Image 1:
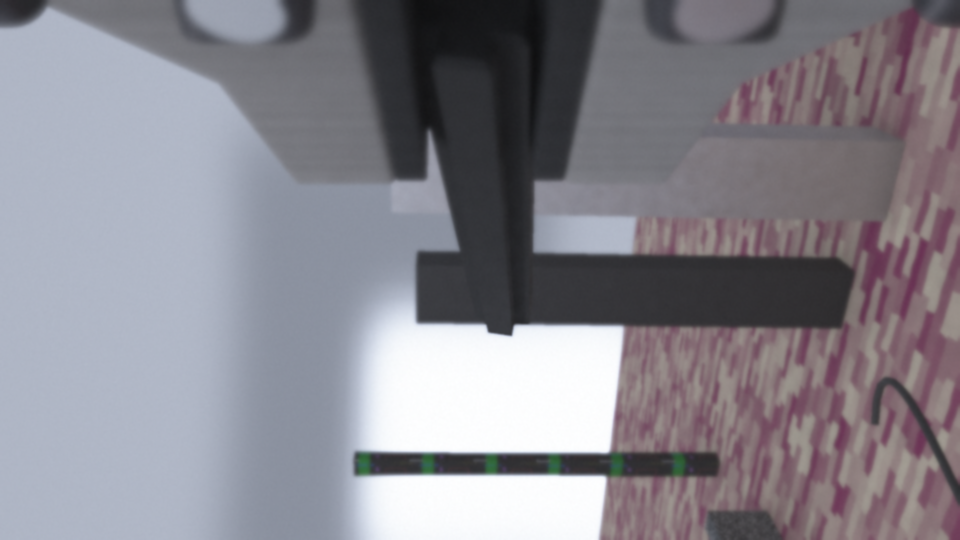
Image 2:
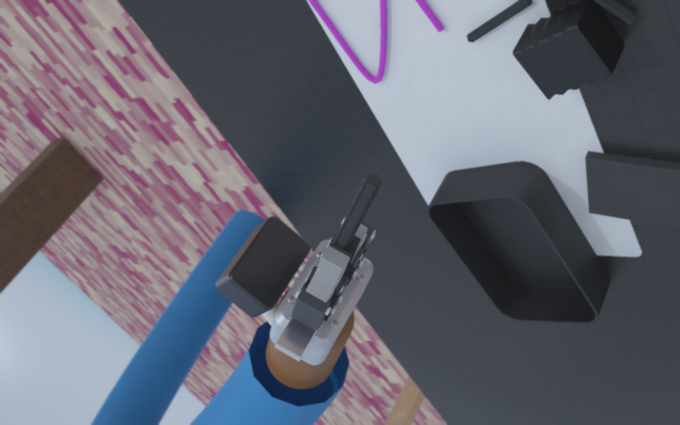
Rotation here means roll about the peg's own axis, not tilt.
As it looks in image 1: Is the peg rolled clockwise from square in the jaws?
yes
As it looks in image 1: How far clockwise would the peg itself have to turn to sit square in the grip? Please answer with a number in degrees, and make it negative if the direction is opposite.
-9.7
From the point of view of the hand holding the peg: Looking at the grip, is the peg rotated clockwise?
yes
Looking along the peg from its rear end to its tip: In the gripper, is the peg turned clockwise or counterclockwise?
clockwise
